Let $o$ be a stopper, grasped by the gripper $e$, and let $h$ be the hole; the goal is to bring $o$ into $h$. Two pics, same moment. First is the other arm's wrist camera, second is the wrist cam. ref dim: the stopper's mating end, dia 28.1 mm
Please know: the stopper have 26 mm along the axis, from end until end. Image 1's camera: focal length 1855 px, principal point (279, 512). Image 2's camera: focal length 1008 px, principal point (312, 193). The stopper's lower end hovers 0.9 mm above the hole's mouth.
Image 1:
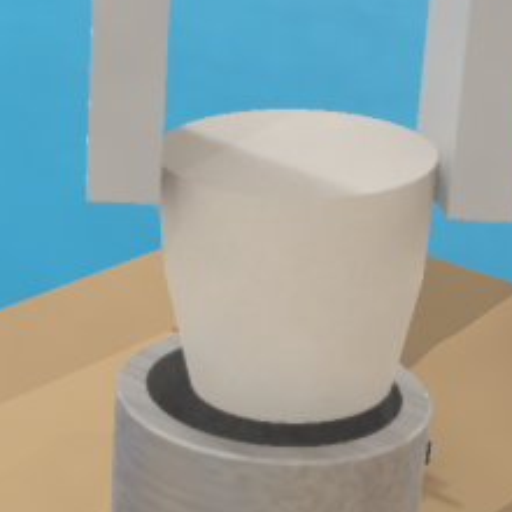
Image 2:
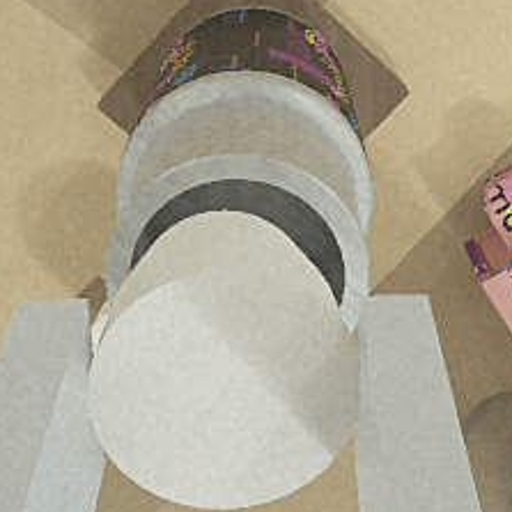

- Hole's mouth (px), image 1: (274, 388)
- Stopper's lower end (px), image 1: (291, 378)
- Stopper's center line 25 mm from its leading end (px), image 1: (296, 163)
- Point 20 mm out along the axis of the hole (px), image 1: (289, 218)
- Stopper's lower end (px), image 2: (223, 289)
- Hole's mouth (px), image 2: (237, 280)
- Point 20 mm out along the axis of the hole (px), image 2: (231, 354)
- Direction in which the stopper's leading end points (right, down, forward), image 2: [-0.10, -0.35, 0.93]
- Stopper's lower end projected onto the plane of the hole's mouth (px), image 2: (223, 286)
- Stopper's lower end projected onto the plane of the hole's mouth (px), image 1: (290, 385)
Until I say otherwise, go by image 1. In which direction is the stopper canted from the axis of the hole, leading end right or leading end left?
Right
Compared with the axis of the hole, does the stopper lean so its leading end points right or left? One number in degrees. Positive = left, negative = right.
-4
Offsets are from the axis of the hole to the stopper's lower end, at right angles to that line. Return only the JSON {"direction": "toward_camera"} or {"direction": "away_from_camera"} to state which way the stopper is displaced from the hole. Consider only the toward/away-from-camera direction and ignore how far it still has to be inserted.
{"direction": "away_from_camera"}
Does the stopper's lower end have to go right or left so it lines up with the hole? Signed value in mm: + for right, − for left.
-2
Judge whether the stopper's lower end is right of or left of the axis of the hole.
Right
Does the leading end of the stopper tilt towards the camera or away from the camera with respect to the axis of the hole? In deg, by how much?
0°
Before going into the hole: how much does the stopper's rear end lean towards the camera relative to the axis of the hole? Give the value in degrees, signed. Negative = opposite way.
0
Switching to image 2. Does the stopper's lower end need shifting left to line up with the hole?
No
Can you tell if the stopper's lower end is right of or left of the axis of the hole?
Left
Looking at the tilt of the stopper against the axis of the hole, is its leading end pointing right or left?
Left
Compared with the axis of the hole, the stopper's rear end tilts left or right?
Right
